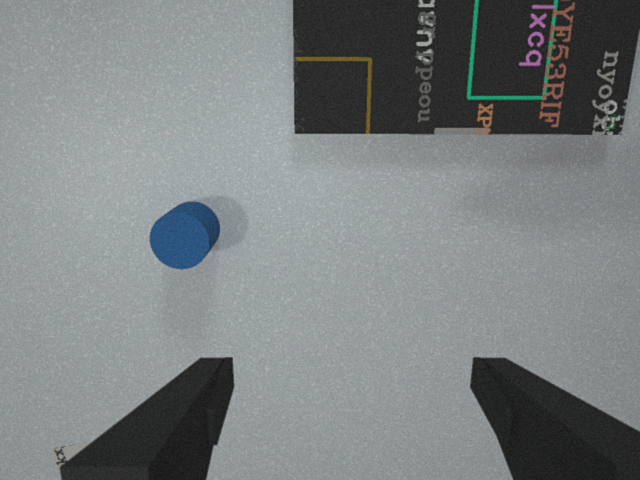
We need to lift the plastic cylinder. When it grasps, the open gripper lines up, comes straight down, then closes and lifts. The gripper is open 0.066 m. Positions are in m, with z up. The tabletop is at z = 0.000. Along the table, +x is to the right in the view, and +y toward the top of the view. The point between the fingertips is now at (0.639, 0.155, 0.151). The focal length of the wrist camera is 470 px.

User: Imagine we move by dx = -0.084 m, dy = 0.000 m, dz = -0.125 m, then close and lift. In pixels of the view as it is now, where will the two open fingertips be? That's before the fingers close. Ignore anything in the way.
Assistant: (115, 244) and (239, 245)

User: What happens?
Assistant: It's held firmly, and lifts cleanly.
